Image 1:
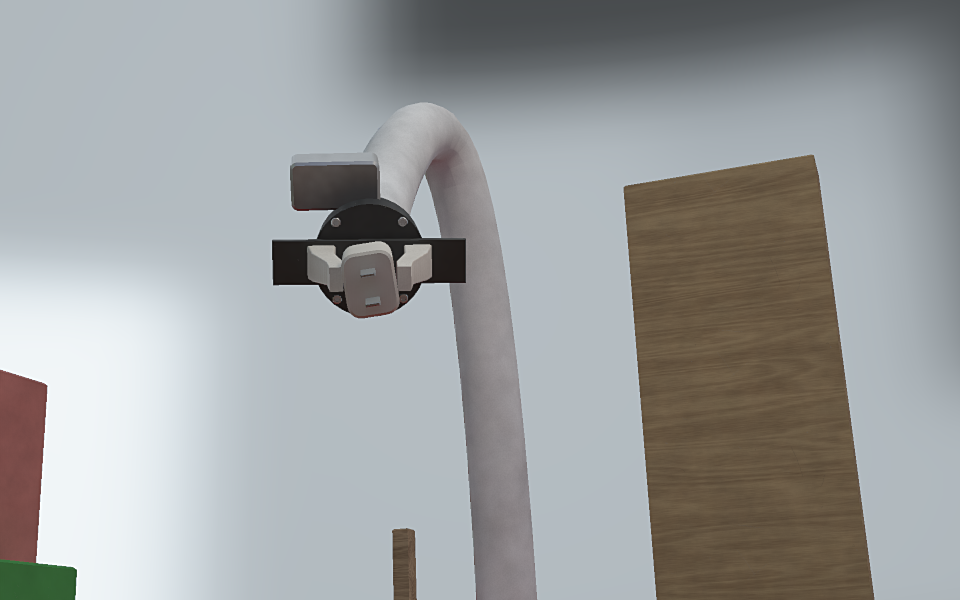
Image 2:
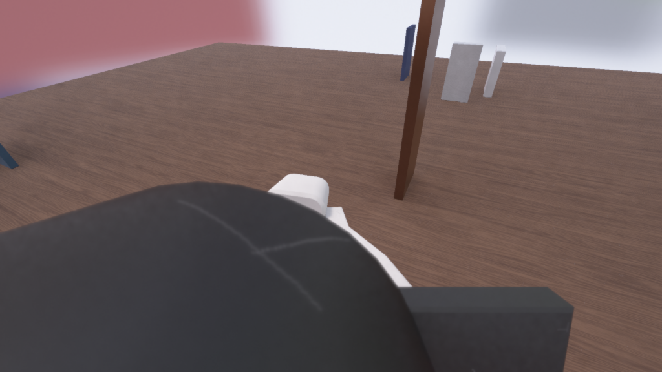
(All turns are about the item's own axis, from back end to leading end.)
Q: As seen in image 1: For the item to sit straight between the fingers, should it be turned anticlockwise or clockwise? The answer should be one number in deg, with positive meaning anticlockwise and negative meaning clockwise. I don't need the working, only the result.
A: -8.6
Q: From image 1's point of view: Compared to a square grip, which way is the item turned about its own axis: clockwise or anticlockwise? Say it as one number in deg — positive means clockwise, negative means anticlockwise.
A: -8.6
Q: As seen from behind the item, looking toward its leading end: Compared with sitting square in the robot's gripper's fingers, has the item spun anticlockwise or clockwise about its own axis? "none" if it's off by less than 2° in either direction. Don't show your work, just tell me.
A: clockwise
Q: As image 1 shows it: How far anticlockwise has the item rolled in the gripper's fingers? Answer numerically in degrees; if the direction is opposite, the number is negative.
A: 8.6
